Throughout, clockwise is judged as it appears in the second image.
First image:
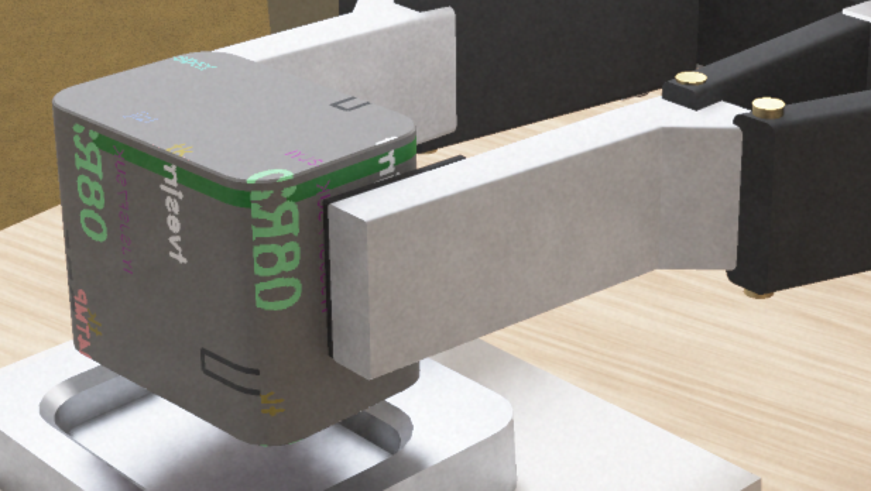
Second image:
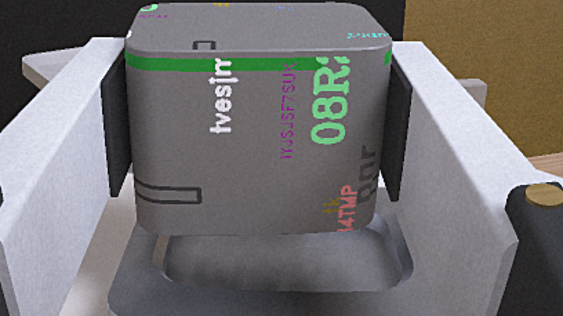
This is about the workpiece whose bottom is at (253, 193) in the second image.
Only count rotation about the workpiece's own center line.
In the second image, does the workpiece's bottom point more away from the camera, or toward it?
Away

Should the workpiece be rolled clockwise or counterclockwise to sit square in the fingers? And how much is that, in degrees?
Clockwise, 4°
